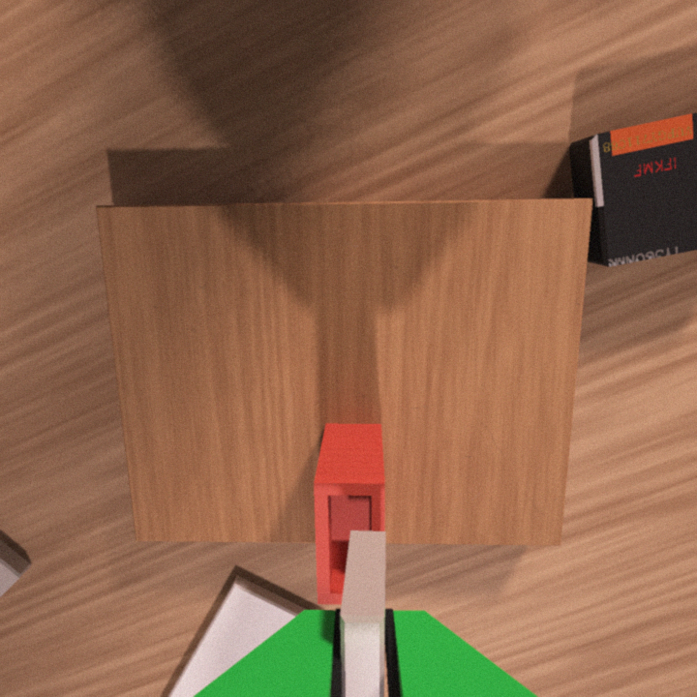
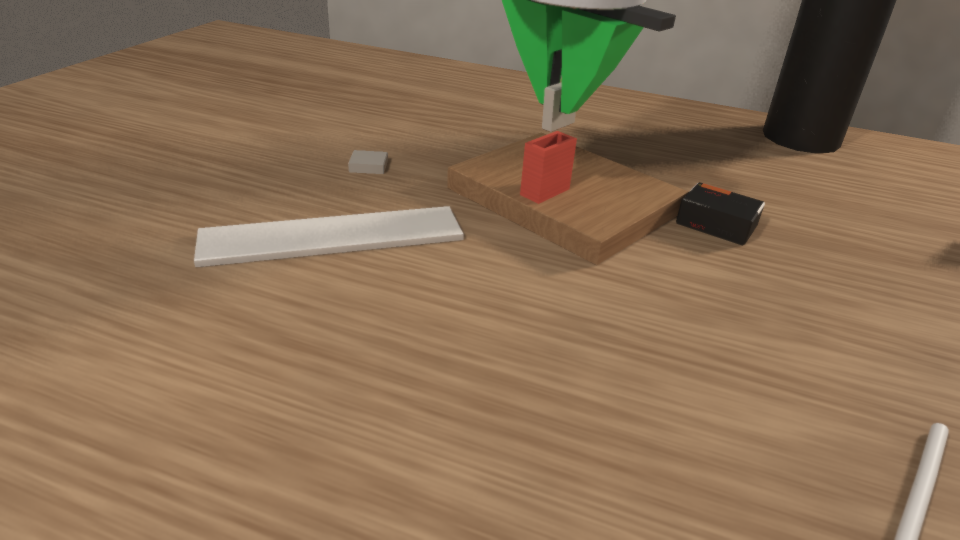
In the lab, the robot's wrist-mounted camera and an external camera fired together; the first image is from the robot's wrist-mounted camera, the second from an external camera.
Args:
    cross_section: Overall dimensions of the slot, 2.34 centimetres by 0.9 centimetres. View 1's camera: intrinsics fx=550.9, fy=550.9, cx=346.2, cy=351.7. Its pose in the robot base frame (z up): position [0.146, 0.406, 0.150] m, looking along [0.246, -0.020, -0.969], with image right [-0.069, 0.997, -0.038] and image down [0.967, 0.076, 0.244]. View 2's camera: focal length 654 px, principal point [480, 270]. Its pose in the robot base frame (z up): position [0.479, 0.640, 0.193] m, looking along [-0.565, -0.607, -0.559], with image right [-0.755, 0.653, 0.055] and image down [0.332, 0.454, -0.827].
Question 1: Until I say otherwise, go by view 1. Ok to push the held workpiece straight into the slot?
Not yet. Tilt the held workpiece's tail end 2° right, pivoting on its leading end. Shift the held workpiece 3.8 mm left. Then guide it straight in.
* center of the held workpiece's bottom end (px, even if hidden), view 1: [368, 577]
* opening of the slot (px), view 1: [350, 545]
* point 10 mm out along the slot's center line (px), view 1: [348, 576]
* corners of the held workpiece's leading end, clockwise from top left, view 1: [354, 531], [382, 532], [381, 620], [355, 619]
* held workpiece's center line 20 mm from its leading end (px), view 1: [363, 658]
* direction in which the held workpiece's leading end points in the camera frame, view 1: [0.08, -0.25, 0.96]
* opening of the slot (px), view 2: [551, 140]
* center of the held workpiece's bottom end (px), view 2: [558, 126]
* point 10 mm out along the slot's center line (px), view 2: [553, 123]
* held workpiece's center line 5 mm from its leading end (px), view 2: [559, 117]
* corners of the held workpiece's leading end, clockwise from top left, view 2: [543, 129], [565, 121], [572, 123], [550, 132]
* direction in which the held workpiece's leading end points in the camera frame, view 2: [-0.02, 0.84, 0.54]
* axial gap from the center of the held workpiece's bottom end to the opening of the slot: 9.7 mm
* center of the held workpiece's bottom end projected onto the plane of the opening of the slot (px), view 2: [556, 142]
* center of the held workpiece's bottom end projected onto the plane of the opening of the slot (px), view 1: [368, 547]
